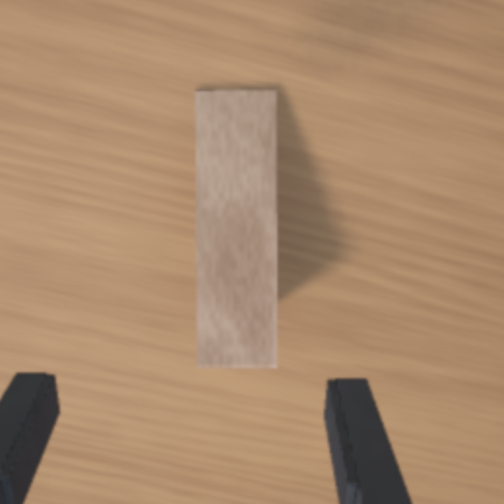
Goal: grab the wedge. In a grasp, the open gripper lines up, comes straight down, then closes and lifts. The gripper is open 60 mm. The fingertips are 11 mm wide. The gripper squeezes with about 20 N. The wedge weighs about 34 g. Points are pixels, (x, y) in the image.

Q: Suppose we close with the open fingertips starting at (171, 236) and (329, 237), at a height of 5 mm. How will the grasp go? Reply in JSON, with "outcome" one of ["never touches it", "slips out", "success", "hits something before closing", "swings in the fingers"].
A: {"outcome": "success"}
